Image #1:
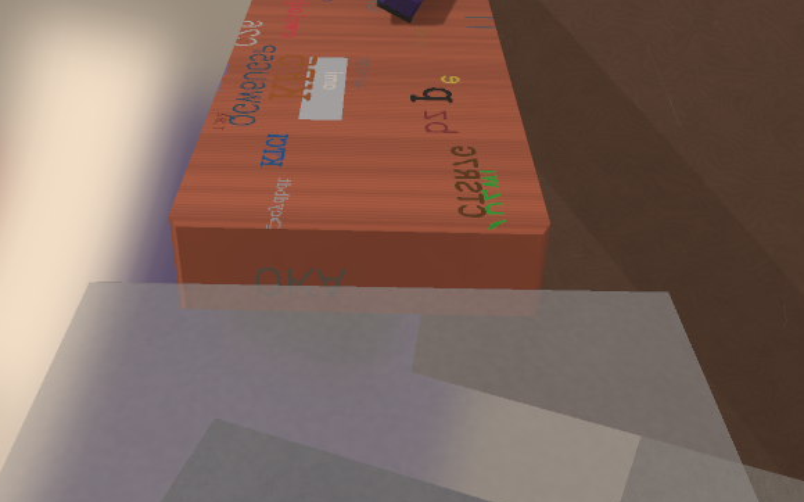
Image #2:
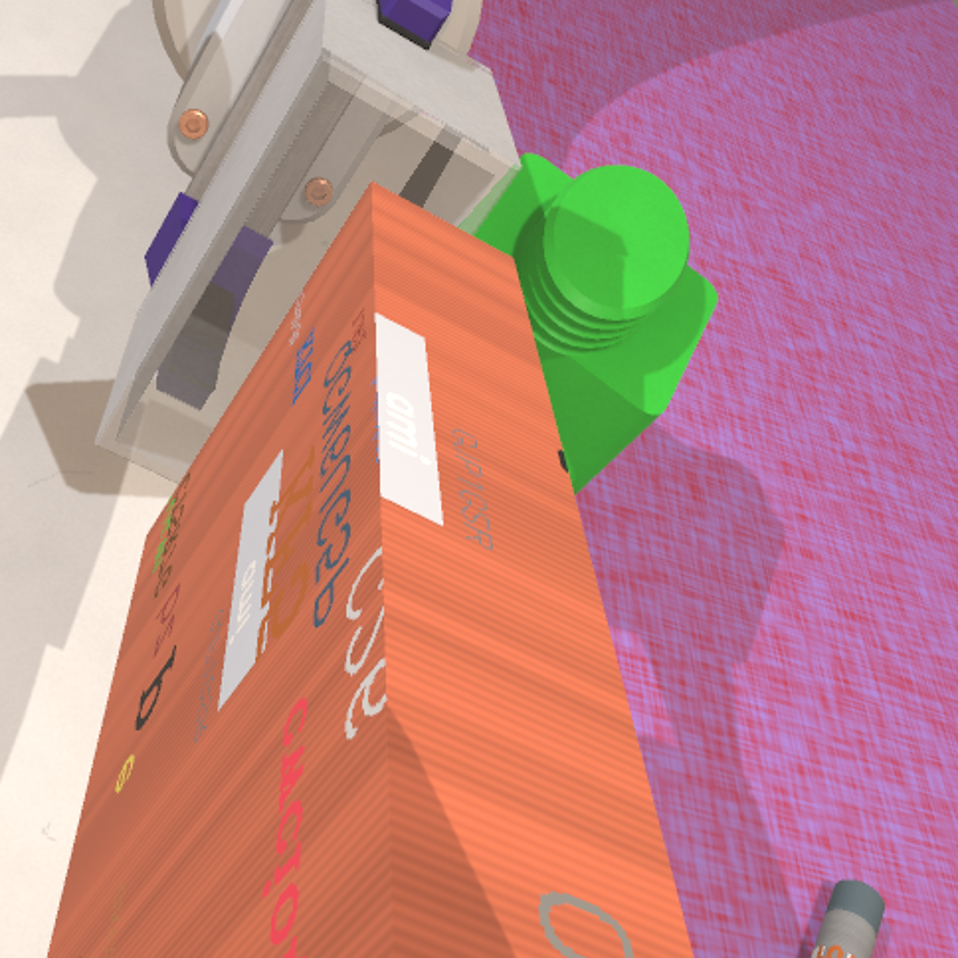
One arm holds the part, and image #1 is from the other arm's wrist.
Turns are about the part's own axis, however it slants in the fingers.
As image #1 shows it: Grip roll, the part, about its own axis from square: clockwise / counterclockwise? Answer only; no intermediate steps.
Counterclockwise

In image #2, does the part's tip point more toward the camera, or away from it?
Away
